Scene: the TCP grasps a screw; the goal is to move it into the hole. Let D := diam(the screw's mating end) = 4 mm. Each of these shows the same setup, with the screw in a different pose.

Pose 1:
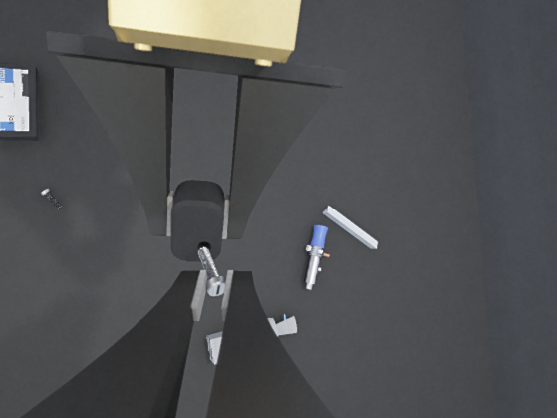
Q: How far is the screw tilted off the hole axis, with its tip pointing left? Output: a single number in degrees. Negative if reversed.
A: 19.1
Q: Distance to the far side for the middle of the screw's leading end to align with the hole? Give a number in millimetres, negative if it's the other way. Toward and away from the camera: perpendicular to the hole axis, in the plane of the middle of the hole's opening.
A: 2.3

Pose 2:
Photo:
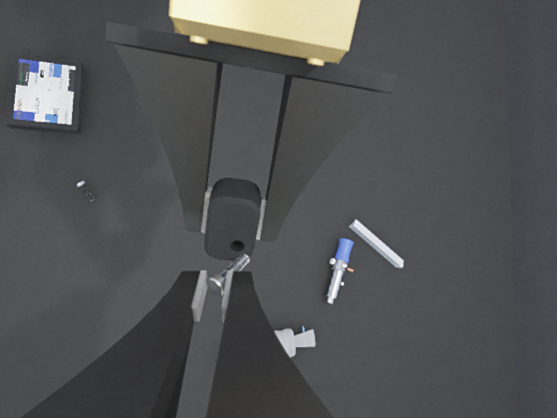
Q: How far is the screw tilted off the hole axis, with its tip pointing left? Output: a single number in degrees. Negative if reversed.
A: -33.2
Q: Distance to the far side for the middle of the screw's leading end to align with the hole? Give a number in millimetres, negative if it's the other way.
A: -1.3

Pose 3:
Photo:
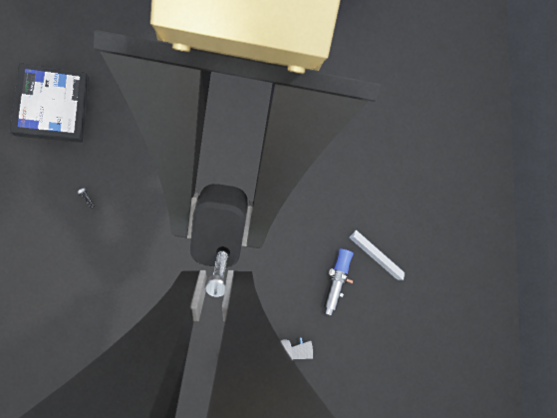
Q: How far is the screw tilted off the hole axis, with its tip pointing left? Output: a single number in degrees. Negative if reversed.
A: 0.0
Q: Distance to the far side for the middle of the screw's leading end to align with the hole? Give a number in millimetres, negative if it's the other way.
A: 0.0
